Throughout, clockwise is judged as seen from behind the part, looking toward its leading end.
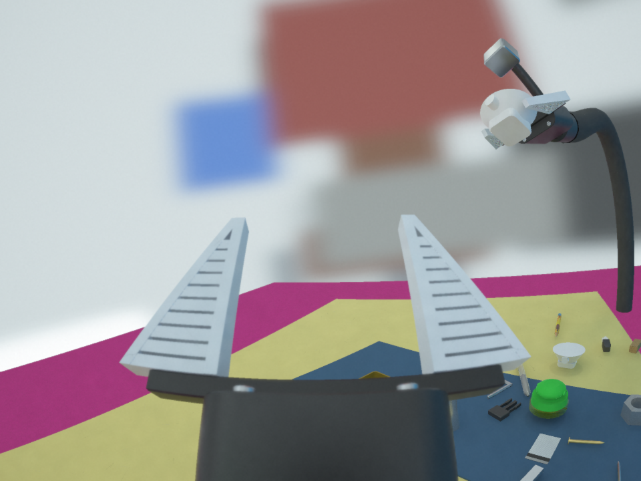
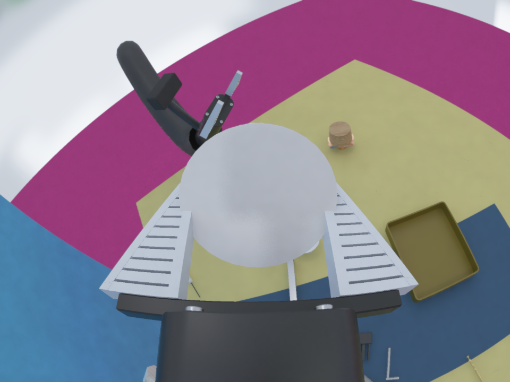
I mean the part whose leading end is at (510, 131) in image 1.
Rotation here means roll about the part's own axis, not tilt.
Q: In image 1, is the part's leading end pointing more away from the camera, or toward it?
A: toward
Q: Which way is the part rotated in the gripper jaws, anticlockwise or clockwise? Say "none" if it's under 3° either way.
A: none
